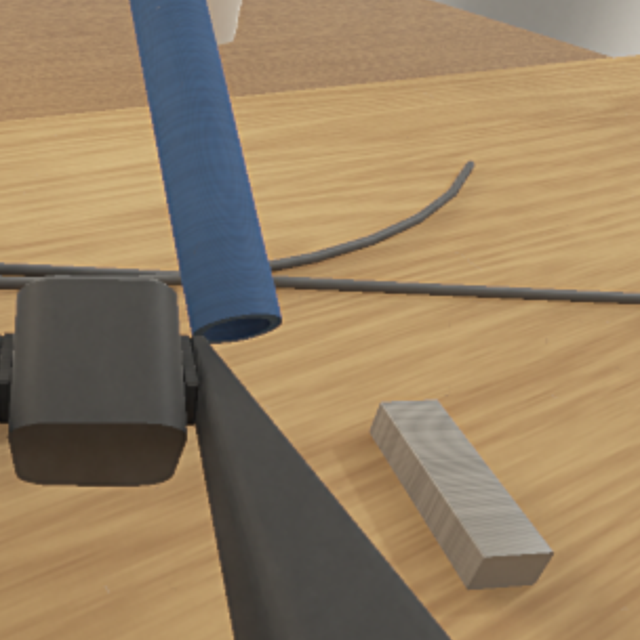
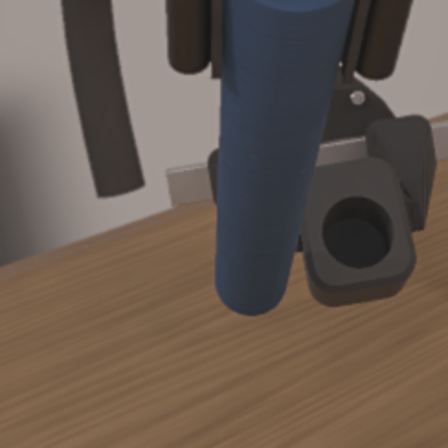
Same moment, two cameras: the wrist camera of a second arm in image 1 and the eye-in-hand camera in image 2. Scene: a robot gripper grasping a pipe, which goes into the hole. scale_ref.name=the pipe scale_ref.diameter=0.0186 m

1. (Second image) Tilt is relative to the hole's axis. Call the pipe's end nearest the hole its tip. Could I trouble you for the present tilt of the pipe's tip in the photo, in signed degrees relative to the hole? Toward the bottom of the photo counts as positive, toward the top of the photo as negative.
+10°

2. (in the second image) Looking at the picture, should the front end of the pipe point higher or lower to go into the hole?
higher

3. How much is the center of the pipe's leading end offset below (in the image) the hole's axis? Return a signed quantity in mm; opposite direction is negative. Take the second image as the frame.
12.4

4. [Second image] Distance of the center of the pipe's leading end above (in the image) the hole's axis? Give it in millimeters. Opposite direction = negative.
-12.4

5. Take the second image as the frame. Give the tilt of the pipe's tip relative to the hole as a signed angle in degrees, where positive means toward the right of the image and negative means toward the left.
-6°

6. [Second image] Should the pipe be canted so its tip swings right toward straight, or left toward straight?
Right

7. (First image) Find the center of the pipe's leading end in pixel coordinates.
(236, 329)

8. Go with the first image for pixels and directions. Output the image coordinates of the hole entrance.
(93, 323)

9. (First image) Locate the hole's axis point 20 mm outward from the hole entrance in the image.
(93, 237)

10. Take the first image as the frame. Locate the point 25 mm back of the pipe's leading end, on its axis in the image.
(213, 220)

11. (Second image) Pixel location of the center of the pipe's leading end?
(251, 279)

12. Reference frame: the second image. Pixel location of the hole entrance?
(357, 231)

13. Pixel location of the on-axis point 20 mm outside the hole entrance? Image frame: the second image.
(362, 213)

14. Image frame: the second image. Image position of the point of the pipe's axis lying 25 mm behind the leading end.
(255, 242)

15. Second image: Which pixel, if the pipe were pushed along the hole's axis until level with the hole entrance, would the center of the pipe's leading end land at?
(251, 281)

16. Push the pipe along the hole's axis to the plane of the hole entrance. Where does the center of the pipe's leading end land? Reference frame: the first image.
(238, 343)

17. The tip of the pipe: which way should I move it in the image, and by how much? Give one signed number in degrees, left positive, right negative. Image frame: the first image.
6°

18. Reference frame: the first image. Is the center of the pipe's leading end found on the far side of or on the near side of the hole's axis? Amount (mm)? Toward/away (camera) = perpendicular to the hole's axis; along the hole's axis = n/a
11.7 mm to the far side
